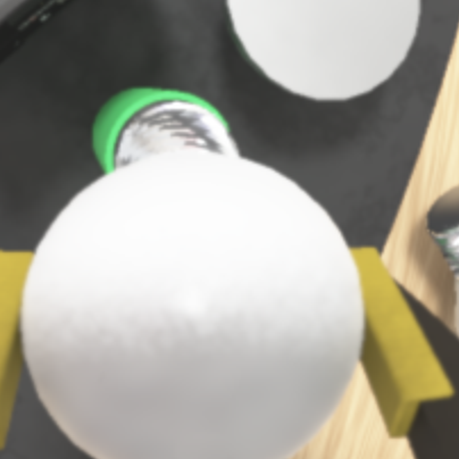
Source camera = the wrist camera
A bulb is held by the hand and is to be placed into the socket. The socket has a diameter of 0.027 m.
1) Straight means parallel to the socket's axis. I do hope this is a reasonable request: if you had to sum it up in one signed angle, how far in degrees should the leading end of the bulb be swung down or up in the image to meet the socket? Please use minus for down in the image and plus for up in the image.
-17.4°
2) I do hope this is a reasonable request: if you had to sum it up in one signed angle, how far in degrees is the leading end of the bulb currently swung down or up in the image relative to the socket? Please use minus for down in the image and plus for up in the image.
+17.4°
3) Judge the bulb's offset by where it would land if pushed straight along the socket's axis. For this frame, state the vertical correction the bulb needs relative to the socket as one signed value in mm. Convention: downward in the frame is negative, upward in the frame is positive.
-1.3 mm
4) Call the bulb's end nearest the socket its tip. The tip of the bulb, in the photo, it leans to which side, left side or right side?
right
